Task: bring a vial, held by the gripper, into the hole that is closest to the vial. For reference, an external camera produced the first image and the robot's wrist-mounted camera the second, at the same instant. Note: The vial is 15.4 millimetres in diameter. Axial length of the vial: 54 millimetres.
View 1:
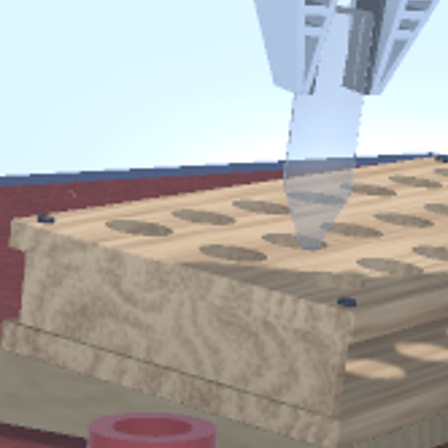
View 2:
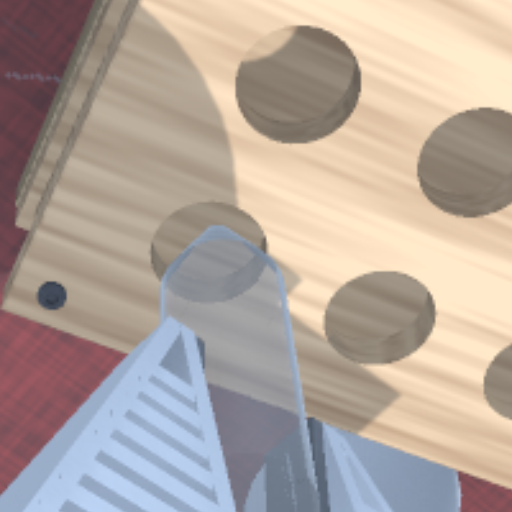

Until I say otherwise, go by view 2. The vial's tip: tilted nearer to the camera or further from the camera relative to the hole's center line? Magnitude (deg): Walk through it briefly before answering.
Tip at (217, 237)
50 mm back along its center line: (239, 486)
If it were straight, that would be at (239, 486)
The difference has a component of 0.0 px nearer to the camera
At about 7.61 px/mm, that's 0.0 / 7.61 = 0.0 mm
Its back end leans asin(0.0 / 50) = 0° that way
So: 0°
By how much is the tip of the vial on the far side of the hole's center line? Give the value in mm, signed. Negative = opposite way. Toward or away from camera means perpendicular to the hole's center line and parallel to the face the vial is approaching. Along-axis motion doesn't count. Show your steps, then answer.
View 2: tip at (217, 237), hole at (209, 253)
View 1: tip at (308, 248), hole at (331, 279)
Let g be the gap along the axis, d the offset away from view 2's camera, and s the offset to the right in view 2
s ≈ 1.3 mm
In view 2 it looks -2.0 mm out along the axis: 0.51 g + 0.86 d - 0.01 s = -2.0
In view 1 it looks 6.3 mm out along the axis: 0.98 g + 0.22 s = 6.3
Solving: g = 6.1 mm, d = -5.9 mm
So: -5.9
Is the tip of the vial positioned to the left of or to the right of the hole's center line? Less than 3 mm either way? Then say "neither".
neither
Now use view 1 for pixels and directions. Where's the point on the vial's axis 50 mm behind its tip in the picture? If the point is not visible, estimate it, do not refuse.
(337, 27)
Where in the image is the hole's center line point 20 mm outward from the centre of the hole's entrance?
(342, 193)
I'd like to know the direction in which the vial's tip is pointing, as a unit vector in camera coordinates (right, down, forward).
[-0.15, 0.95, 0.27]
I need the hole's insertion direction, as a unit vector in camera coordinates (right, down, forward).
[-0.15, 0.95, 0.27]
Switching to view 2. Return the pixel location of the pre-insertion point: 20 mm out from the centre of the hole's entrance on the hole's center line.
(215, 335)
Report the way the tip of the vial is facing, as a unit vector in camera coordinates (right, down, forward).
[-0.06, -0.57, 0.82]
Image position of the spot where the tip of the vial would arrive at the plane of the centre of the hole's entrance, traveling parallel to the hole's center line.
(215, 214)
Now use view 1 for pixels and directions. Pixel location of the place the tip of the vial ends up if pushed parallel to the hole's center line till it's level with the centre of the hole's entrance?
(305, 274)
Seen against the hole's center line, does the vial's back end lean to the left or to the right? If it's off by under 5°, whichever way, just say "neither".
neither
